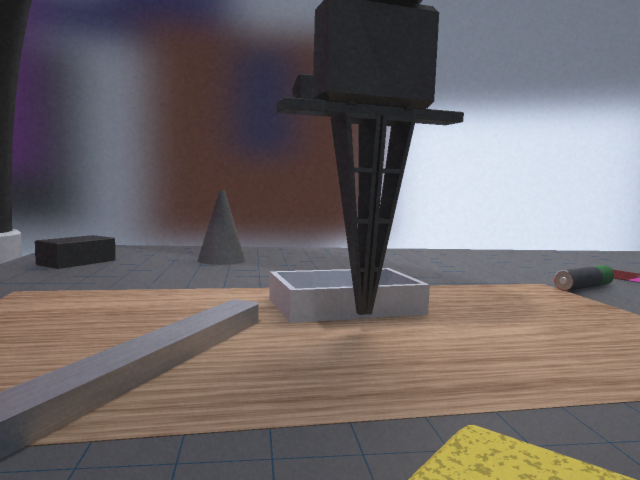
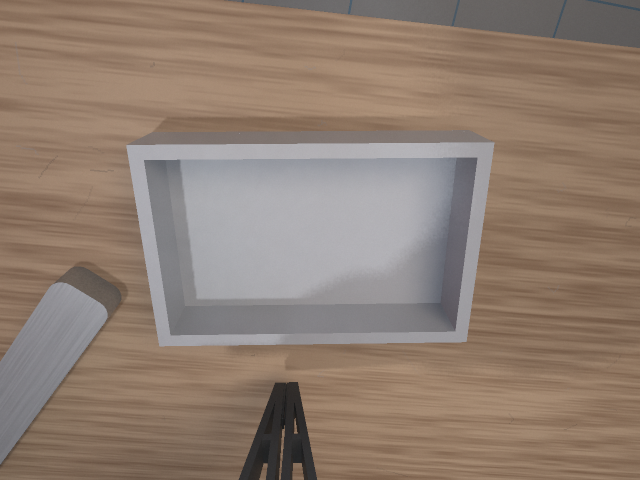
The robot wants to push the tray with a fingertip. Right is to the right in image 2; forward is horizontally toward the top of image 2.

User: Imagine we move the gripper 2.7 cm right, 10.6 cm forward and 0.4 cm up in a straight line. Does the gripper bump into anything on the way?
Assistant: Yes.
